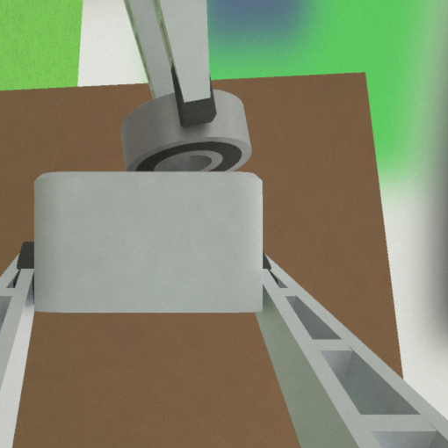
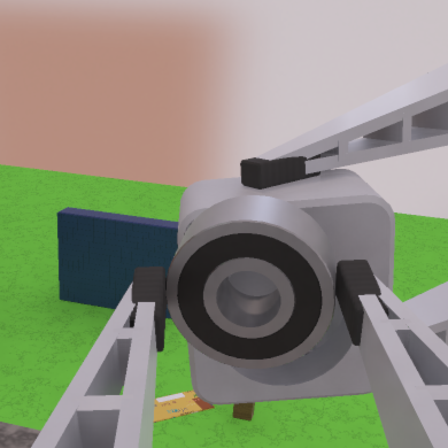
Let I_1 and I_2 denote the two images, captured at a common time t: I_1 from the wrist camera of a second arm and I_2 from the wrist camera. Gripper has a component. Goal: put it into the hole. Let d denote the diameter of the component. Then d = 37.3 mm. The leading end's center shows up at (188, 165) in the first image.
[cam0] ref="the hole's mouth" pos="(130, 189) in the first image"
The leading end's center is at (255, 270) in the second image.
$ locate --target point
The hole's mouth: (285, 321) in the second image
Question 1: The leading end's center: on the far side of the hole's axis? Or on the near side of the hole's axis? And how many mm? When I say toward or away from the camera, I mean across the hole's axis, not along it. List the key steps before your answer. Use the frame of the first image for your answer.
The first image: leading end at (188, 165), hole at (130, 189)
The second image: leading end at (255, 270), hole at (285, 321)
Let g be the gap along the axis, d the offset away from the first image's camera, and s the offset to the right in the first image
s ≈ 16.8 mm
In the first image it looks 6.9 mm out along the axis: 0.99 g - 0.15 d + 0.01 s = 6.9
In the second image it looks -3.3 mm across the axis (right is positive): -0.94 d + 0.33 s = -3.3
Solving: g = 8.2 mm, d = 9.4 mm
=> 9.4 mm to the far side

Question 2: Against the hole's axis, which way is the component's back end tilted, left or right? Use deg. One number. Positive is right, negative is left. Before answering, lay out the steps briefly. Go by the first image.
Leading end at (188, 165)
10 mm back along its center line: (183, 134)
If it were straight, that would be at (187, 131)
The difference has a component of 4.6 px left
At about 3.36 px/mm, that's 4.6 / 3.36 = 1.4 mm
Its back end leans asin(1.4 / 10) = 8° that way, so its leading end points right
=> -8

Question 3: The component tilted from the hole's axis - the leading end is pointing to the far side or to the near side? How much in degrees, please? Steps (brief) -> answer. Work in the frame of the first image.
Leading end at (188, 165)
10 mm back along its center line: (183, 134)
If it were straight, that would be at (187, 131)
The difference has a component of 1.6 px to the far side
At about 0.89 px/mm, that's 1.6 / 0.89 = 1.8 mm
Its back end leans asin(1.8 / 10) = 10° that way, so its leading end points to the near side
=> 10° to the near side
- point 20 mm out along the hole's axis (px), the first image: (129, 118)
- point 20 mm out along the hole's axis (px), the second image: (295, 357)
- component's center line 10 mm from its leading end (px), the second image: (250, 290)
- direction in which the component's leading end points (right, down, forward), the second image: [0.18, -0.51, 0.84]
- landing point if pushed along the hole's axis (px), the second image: (252, 258)
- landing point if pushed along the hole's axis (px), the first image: (188, 192)
